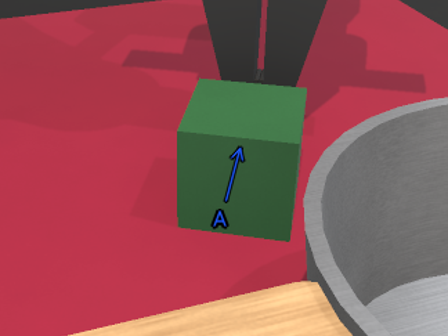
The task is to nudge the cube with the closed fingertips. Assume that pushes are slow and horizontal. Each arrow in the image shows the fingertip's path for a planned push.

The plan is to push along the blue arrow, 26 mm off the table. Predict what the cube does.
It slides along with almost no turn.
